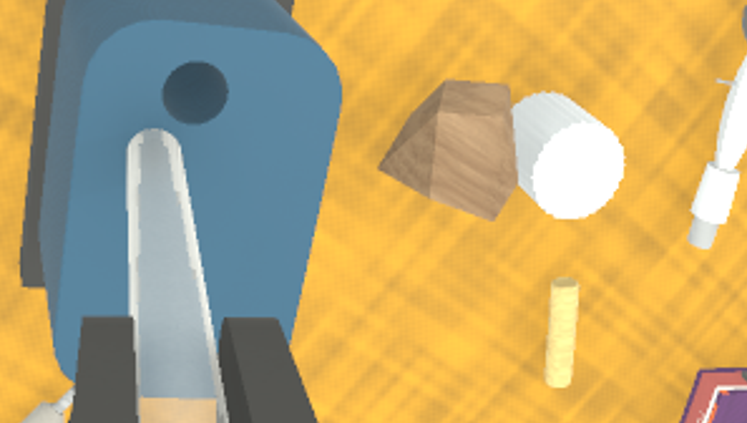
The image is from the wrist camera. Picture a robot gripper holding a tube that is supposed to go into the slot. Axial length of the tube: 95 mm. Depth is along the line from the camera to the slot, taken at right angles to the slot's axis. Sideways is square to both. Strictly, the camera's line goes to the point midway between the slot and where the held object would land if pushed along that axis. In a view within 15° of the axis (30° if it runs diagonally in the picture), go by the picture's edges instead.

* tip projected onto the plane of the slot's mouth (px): (153, 151)
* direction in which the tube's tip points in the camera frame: [-0.04, -0.42, 0.91]
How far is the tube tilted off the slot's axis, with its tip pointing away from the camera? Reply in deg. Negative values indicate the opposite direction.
7
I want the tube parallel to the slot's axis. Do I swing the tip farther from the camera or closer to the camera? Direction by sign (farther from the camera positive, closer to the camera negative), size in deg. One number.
-7
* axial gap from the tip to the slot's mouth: 0.7 mm
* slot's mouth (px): (195, 93)
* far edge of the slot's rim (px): (208, 121)
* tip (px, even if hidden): (153, 153)
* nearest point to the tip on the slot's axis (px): (196, 94)
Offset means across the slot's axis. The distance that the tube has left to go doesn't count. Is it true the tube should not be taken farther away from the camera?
Yes
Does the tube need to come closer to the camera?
Yes.
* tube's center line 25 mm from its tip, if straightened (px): (179, 219)
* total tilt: 8°
